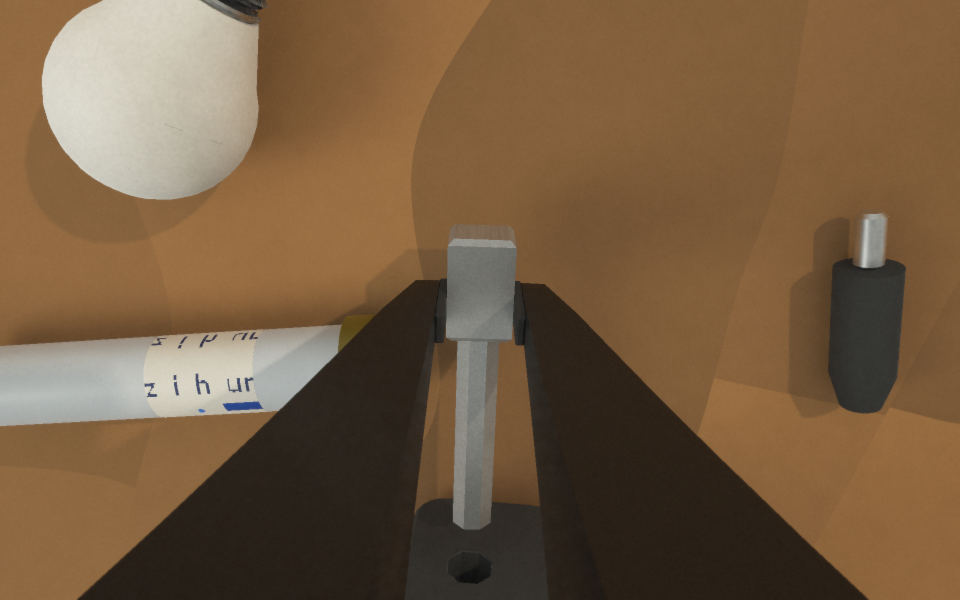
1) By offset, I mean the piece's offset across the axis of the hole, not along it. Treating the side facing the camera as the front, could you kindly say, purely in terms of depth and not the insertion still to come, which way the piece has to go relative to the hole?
Toward the front
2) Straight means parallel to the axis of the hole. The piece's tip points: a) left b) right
b
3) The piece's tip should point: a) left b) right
a
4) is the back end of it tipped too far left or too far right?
left
